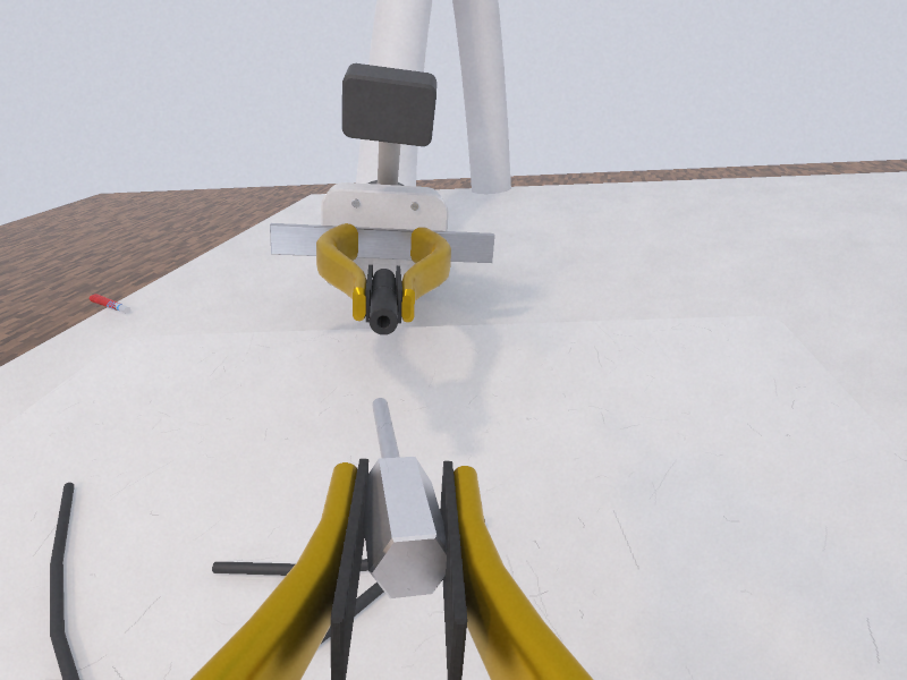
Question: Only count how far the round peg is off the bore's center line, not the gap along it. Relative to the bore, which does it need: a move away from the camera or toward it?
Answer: toward
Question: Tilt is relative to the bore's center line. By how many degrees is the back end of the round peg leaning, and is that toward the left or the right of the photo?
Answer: 6°, toward the right.
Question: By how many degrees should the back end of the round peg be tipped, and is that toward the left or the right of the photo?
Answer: 6°, toward the left.
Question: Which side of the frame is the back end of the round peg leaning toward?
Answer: Right
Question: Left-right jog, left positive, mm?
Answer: -0.7 mm
